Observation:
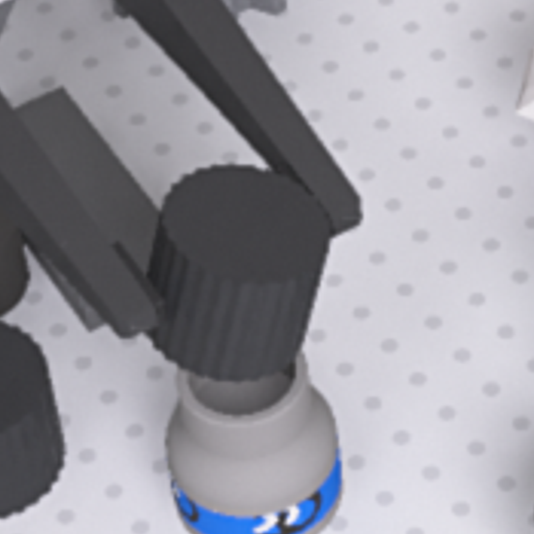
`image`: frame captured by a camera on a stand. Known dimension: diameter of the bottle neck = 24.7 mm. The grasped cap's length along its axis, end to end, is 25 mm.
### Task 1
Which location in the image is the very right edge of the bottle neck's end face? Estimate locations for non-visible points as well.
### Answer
(304, 363)

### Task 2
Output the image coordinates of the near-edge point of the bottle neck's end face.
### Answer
(249, 422)

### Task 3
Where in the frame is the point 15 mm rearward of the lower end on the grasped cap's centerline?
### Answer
(237, 263)

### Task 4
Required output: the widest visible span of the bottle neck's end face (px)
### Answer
128

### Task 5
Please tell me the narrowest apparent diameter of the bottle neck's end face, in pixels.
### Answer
98

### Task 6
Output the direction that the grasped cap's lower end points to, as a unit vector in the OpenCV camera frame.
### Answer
[-0.23, 0.71, 0.66]

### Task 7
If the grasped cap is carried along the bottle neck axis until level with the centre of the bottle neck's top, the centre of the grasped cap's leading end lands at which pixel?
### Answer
(229, 363)

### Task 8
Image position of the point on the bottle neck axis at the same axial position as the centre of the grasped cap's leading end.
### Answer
(235, 330)

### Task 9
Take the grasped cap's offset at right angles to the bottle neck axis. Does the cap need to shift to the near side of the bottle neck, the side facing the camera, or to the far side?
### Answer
near

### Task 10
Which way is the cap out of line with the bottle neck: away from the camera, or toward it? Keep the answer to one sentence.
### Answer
It is out of line away from the camera.

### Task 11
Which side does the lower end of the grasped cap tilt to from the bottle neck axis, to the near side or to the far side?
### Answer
near side

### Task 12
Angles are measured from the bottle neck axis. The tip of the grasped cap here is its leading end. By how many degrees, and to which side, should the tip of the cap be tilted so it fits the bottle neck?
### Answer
16° to the right

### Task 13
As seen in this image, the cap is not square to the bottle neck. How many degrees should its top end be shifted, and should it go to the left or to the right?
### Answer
16 degrees, to the left
